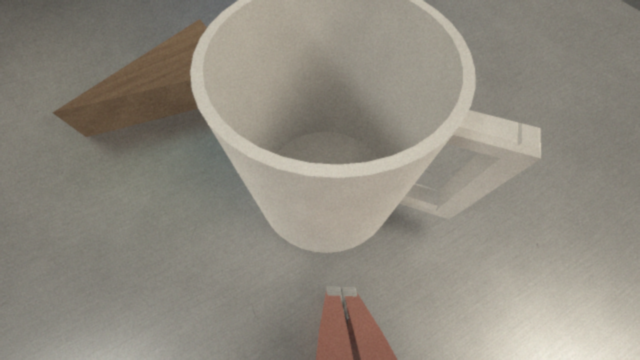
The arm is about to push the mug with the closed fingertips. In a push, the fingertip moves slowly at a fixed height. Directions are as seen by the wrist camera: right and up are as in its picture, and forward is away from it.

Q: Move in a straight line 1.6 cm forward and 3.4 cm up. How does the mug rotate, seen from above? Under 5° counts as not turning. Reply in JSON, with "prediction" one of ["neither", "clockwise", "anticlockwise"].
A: {"prediction": "neither"}

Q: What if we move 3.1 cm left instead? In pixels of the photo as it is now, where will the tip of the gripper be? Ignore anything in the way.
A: (275, 298)

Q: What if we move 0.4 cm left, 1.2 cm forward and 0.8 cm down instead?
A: (331, 304)
